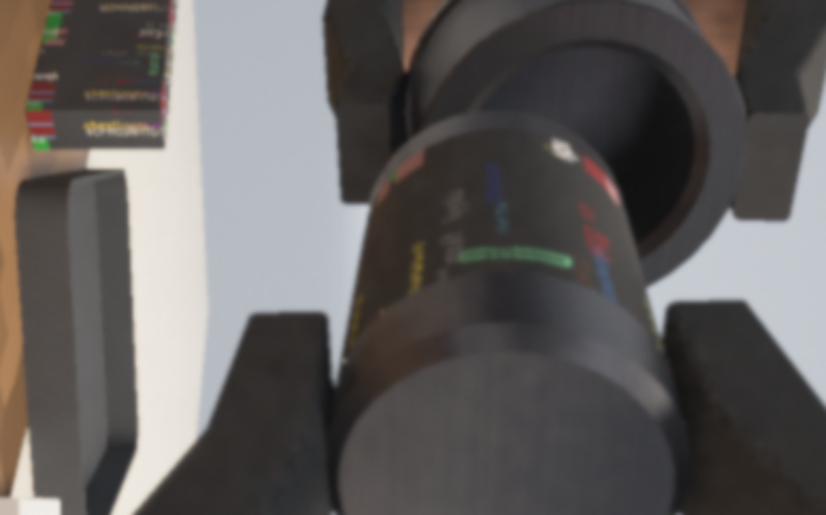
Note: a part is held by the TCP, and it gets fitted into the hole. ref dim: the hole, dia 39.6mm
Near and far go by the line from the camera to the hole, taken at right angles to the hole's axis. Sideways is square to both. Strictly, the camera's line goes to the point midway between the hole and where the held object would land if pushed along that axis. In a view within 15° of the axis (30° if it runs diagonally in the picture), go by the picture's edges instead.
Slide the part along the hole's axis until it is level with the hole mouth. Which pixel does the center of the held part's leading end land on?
x=481, y=170
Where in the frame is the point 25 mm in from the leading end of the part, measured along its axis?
x=496, y=311
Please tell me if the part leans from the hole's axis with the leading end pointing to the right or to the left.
right
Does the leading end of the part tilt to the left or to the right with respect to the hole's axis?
right
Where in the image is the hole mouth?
x=579, y=167
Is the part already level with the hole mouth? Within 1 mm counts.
no
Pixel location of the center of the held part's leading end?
x=492, y=226
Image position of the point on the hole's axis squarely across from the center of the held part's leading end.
x=602, y=224
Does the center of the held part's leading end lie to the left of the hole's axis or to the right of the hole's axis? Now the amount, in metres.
left, 0.0157 m
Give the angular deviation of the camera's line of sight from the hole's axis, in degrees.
25°
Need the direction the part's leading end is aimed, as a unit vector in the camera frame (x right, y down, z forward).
[0.08, -0.55, 0.83]
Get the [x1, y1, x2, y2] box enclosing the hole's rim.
[463, 52, 698, 270]
